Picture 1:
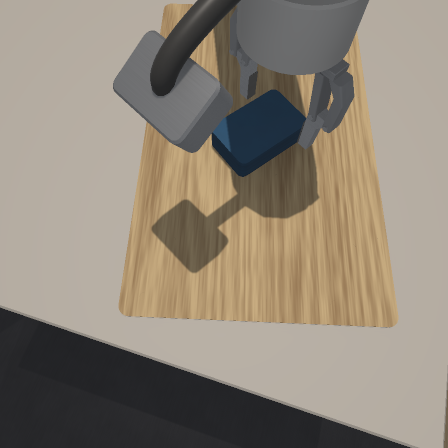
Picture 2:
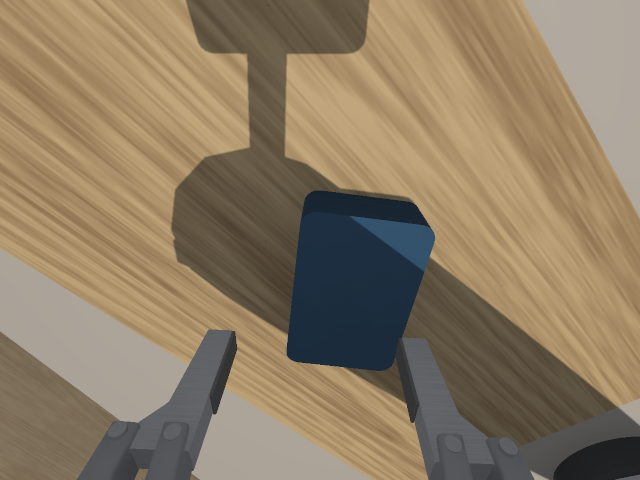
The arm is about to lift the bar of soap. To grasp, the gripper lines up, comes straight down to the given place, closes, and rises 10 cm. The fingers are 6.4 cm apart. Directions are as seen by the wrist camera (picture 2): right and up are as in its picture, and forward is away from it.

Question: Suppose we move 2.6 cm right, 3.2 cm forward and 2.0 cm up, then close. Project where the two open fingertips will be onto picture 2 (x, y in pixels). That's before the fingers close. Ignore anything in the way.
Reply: (305, 279) and (433, 284)

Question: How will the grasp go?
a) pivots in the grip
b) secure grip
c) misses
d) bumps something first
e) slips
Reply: d

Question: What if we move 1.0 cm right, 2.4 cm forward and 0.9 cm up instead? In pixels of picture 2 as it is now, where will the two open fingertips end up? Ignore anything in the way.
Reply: (270, 304) and (405, 310)
